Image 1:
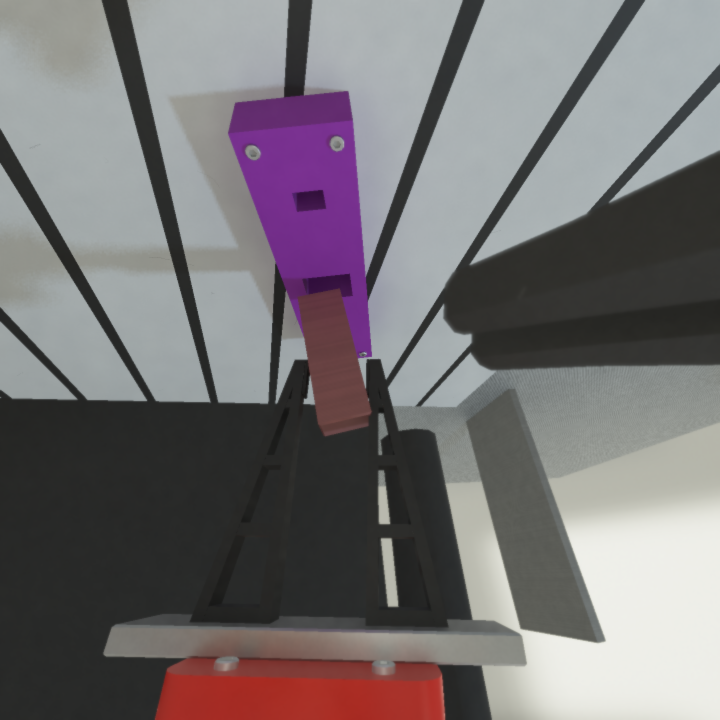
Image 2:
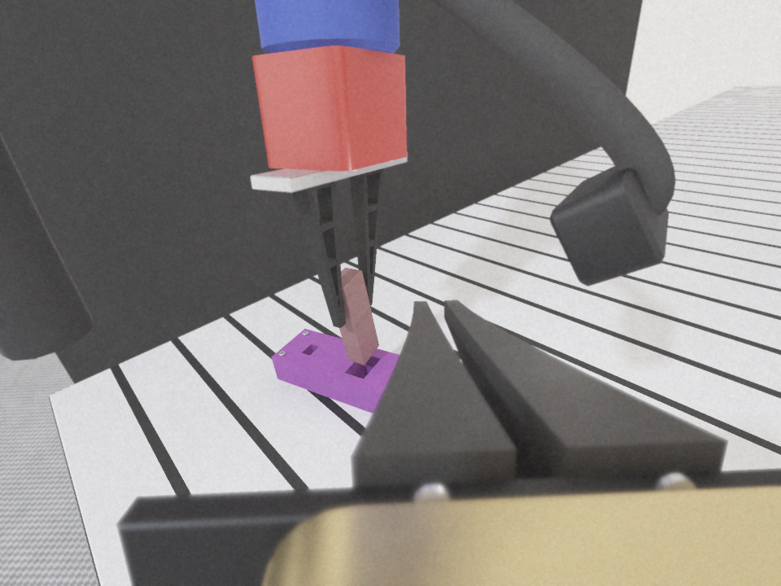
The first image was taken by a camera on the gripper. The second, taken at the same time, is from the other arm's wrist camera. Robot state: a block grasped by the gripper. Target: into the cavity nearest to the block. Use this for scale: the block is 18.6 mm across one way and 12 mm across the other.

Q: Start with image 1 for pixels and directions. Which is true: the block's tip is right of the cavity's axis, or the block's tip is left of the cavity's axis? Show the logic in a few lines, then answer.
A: Tip at (320, 300), cavity at (328, 287)
Gap along the axis ≈ 7.1 mm
Pushed straight in, it lands at (320, 289)
Its miss has a component of 8.2 px left
Scale that way ≈ 2.19 px/mm
Offset = 8.2 / 2.19 = 3.7 mm
Final answer: Left
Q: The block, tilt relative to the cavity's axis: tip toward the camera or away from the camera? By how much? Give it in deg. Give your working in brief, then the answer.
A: If it were straight, the block would be seen about 48° from end-on
It's seen about 47° from end-on
Its rear end leans 48 - 47 = 1° toward the camera, so its tip points away from the camera
Final answer: 1 deg away
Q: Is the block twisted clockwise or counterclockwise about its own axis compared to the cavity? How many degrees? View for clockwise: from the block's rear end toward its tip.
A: 1 deg clockwise
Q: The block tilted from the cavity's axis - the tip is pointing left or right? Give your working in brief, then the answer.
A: Tip at (320, 300)
50 mm back along its center line: (341, 399)
If it were straight, that would be at (323, 402)
The difference has a component of 17.6 px right
At about 2.7 px/mm, that's 17.6 / 2.7 = 6.5 mm
Its rear end leans asin(6.5 / 50) = 7° that way, so its tip points left
Final answer: Left
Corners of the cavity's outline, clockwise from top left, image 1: (302, 278), (349, 273), (352, 295), (308, 300)
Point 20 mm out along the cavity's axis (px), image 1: (330, 322)
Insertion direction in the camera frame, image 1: [-0.10, -0.85, 0.52]
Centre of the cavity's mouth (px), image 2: (362, 365)
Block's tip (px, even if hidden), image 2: (364, 353)
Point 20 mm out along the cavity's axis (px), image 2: (359, 340)
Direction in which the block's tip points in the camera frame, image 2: [0.15, 0.79, 0.59]
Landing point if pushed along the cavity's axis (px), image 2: (365, 362)
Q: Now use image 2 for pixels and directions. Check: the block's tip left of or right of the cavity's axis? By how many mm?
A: 2.2 mm right
